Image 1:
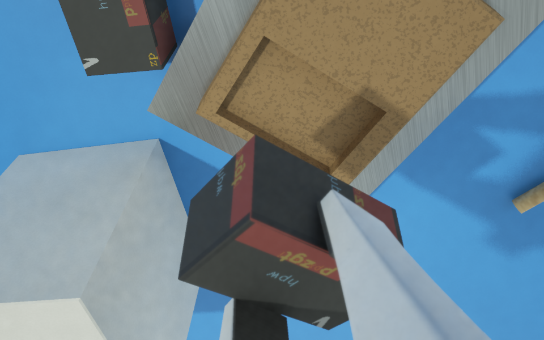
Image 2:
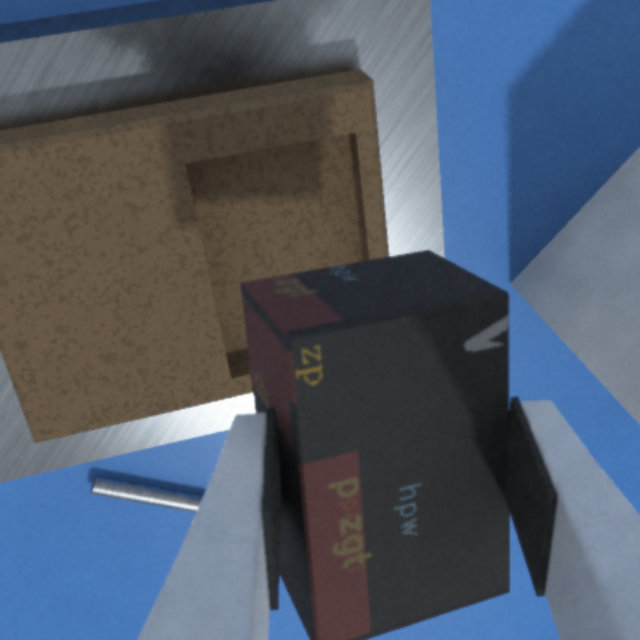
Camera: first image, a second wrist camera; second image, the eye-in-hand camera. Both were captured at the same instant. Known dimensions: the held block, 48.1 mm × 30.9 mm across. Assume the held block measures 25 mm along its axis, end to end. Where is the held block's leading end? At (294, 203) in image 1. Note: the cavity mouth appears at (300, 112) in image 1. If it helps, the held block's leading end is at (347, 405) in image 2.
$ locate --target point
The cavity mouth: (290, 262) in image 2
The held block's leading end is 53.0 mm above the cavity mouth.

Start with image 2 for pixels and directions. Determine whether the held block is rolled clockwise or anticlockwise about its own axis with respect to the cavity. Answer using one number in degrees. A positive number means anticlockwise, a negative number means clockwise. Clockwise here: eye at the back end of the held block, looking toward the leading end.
-5
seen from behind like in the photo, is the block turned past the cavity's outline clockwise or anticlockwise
clockwise
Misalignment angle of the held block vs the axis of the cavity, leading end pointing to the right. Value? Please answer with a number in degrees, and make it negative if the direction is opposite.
-10
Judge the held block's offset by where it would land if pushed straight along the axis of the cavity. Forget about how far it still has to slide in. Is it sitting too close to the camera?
No
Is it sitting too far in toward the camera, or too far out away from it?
Too far out away from it
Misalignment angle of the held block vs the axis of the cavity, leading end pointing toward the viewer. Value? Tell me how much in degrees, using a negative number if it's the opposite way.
-7
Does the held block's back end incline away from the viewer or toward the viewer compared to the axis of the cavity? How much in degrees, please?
7 degrees toward
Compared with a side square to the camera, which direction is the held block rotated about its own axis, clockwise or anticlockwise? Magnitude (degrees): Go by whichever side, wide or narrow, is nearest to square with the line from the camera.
32 degrees clockwise
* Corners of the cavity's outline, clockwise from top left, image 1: (264, 35), (386, 112), (329, 176), (215, 113)
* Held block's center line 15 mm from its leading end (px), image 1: (295, 250)
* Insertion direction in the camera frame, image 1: [0.06, -0.59, 0.81]
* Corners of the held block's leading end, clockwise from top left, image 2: (239, 281), (427, 249), (436, 508), (270, 555)
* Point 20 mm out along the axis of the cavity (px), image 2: (307, 304)
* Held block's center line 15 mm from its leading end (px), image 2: (383, 447)
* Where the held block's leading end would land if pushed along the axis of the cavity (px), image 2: (290, 266)
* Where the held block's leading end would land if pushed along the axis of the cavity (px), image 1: (297, 111)
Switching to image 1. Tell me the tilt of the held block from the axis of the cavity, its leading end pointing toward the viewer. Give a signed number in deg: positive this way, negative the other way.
12
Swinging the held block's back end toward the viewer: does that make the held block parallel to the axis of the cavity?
Yes
